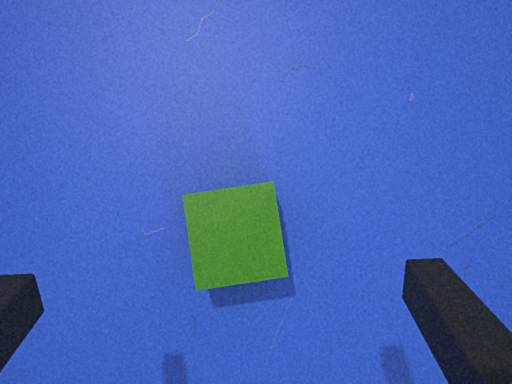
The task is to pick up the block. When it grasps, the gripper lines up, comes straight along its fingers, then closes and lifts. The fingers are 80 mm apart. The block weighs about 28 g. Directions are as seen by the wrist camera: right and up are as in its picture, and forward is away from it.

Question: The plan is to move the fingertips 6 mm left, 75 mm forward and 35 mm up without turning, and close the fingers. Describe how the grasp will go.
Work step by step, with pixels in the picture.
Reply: Open fingertips: (119, 159) and (322, 151)
Their height above the table: 19 mm
Way in: clear.
Between the pads: nothing. They close 3 mm to the side of it.
Answer: The fingers miss it, and close on air.

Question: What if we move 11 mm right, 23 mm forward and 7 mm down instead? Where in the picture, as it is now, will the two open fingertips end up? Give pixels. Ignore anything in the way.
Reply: (123, 300) and (414, 289)

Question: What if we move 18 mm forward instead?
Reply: (74, 277) and (379, 265)

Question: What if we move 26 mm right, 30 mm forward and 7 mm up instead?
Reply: (182, 244) and (459, 234)

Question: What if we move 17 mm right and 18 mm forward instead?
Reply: (137, 277) and (443, 265)
